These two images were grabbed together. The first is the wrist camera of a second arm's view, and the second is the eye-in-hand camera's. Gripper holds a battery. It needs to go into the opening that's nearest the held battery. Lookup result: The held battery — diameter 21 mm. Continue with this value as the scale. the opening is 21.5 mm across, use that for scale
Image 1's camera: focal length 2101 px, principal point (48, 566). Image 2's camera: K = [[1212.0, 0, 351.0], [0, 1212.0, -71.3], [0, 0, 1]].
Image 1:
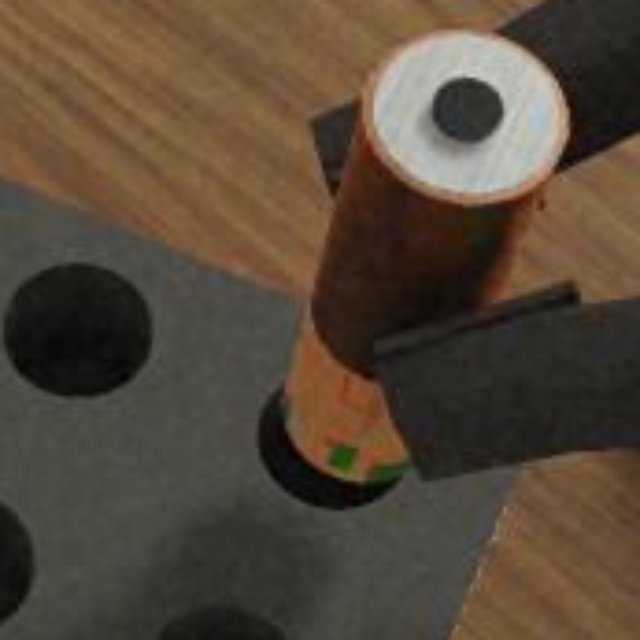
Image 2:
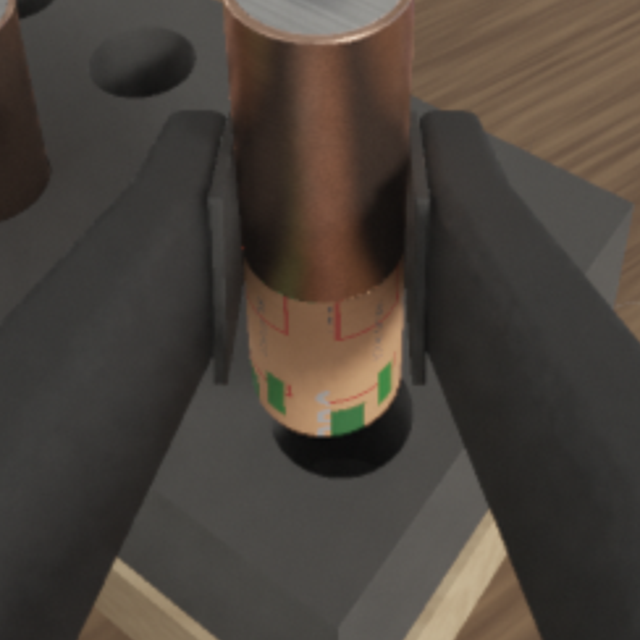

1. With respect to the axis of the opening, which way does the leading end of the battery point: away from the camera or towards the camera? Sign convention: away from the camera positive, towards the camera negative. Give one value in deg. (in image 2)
0
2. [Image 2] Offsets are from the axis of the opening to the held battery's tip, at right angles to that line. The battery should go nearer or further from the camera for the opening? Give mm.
Further, 1.4 mm.
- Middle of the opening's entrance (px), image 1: (334, 438)
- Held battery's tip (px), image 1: (361, 411)
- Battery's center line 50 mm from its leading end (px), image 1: (430, 215)
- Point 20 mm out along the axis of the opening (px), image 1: (355, 373)
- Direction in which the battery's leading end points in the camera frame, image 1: [-0.01, 0.36, 0.93]
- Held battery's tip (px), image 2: (326, 368)
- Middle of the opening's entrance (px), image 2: (341, 410)
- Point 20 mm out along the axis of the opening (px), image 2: (340, 326)
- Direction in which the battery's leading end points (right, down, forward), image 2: [0.00, 0.81, 0.58]
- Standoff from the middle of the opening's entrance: 1.25 cm
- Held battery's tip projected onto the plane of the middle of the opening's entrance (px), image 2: (327, 419)
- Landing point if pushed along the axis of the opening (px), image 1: (348, 450)
